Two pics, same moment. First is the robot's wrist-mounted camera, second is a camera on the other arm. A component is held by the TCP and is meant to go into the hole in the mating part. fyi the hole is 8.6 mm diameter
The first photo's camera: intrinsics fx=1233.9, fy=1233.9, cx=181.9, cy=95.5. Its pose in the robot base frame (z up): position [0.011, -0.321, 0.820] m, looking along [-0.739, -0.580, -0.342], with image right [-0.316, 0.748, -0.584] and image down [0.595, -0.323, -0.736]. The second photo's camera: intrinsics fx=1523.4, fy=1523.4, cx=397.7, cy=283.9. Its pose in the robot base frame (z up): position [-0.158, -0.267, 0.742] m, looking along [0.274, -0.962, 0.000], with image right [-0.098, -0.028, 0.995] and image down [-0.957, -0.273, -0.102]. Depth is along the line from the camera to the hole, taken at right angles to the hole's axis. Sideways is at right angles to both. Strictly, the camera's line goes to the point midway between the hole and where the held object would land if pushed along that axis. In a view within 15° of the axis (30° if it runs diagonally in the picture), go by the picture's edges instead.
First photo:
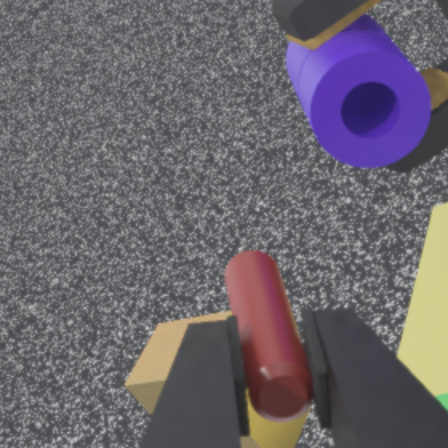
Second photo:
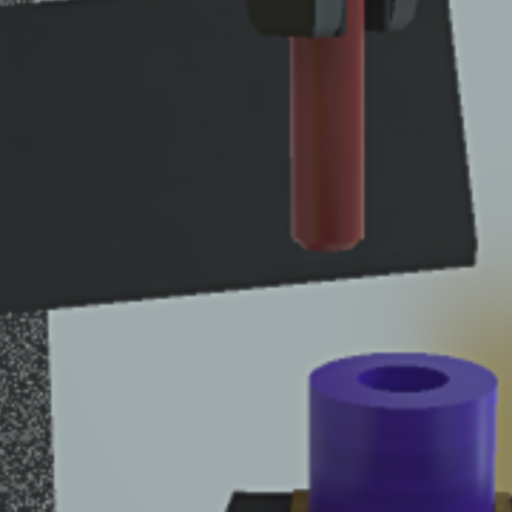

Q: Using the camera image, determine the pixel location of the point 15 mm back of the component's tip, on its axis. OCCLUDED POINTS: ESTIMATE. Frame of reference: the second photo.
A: (327,108)

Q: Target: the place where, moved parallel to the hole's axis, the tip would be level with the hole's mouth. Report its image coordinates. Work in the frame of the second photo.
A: (327,305)

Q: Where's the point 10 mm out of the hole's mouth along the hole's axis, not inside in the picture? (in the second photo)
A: (404,273)

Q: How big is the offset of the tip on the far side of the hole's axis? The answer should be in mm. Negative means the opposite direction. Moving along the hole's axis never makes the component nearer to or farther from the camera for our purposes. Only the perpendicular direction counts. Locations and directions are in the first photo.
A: +14.6

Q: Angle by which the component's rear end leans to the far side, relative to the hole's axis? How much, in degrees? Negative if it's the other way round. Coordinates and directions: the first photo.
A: 0

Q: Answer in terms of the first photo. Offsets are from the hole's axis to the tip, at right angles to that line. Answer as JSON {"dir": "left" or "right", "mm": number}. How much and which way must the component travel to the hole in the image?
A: {"dir": "right", "mm": 24.2}

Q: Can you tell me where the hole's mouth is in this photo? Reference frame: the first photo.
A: (370,110)

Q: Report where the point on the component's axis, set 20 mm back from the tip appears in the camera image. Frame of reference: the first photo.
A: (267,335)

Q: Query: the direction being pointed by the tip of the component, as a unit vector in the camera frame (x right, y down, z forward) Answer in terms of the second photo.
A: [-0.01, 0.97, 0.26]

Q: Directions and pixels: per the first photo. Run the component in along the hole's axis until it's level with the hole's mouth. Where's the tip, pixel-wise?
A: (247,253)

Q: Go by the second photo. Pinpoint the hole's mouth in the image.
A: (403,378)

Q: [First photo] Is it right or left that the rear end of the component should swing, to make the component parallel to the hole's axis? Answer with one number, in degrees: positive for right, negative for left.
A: -1

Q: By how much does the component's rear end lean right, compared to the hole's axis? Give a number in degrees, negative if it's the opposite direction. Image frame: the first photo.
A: +1

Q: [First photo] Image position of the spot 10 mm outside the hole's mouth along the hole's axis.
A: (383,131)

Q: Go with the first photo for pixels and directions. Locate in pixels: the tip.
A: (251,272)

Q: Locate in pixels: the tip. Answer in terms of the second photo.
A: (328,245)

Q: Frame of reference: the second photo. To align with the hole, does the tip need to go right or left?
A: Right
